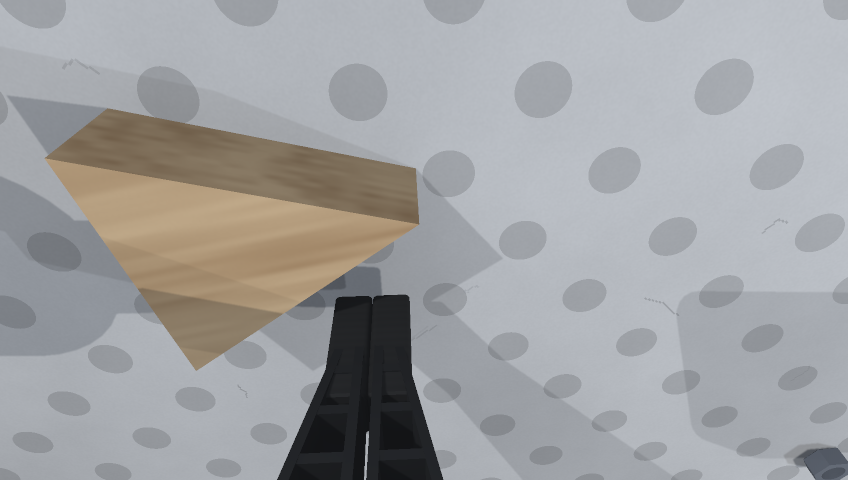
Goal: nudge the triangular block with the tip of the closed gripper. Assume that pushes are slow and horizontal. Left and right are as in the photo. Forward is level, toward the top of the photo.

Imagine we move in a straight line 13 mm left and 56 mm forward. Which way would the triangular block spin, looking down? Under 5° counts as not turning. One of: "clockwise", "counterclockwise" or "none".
counterclockwise

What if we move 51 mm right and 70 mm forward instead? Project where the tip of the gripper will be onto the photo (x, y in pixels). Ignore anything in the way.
(625, 34)
